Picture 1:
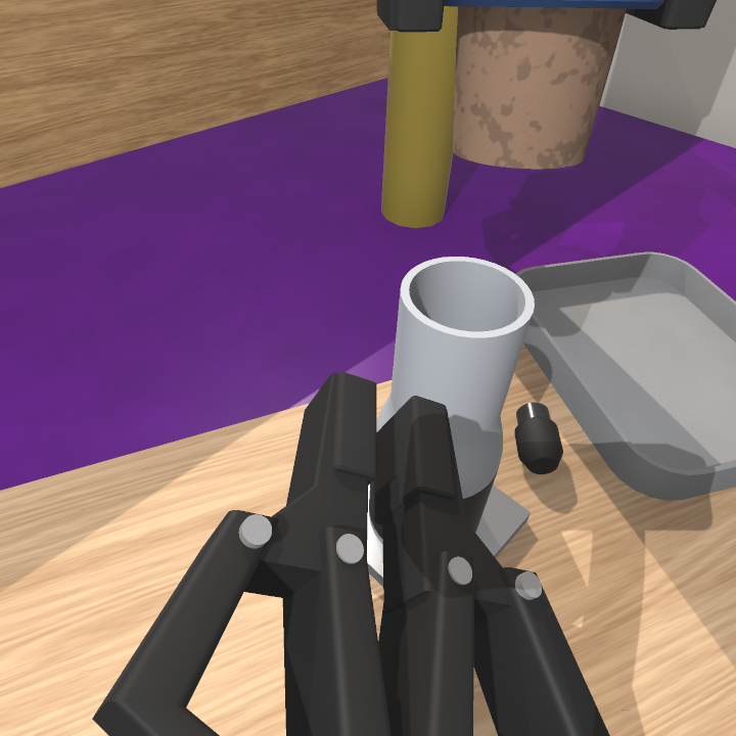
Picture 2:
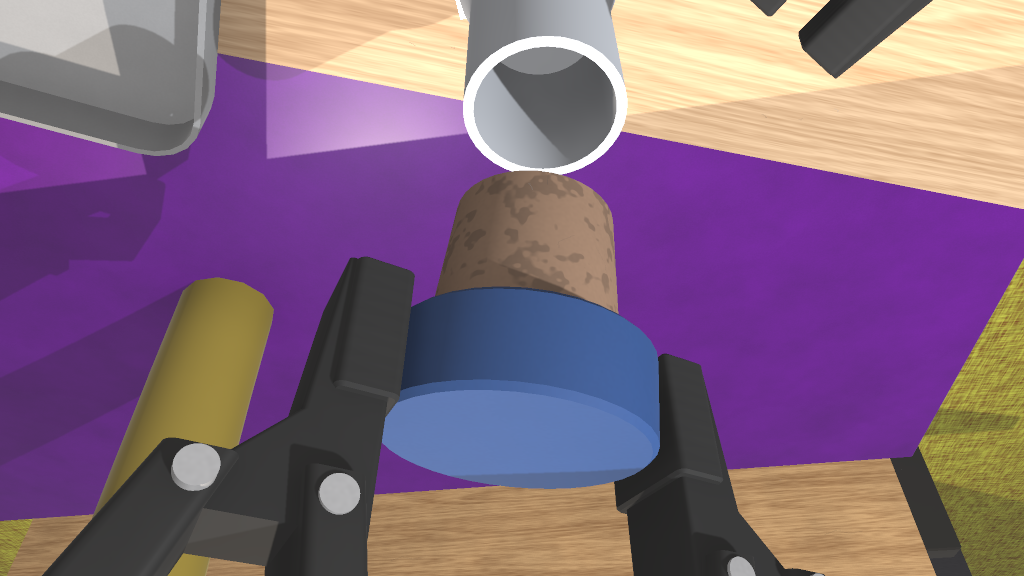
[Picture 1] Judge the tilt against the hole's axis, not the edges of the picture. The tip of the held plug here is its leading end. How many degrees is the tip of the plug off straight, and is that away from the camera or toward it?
10.4°, toward the camera

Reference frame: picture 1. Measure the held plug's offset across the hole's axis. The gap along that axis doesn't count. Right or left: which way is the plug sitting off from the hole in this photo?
right

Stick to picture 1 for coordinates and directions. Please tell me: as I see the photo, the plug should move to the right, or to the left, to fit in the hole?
To the left

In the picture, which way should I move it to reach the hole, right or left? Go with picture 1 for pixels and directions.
left

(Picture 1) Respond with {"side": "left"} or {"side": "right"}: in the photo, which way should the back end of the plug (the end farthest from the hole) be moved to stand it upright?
{"side": "right"}
